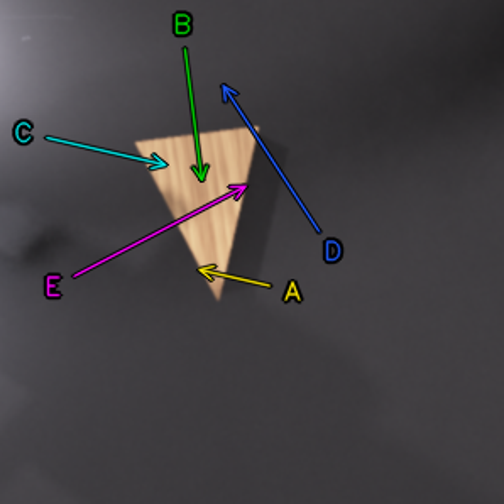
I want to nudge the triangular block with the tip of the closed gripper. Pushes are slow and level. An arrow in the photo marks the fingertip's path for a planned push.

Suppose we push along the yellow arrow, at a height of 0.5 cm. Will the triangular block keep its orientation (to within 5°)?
No
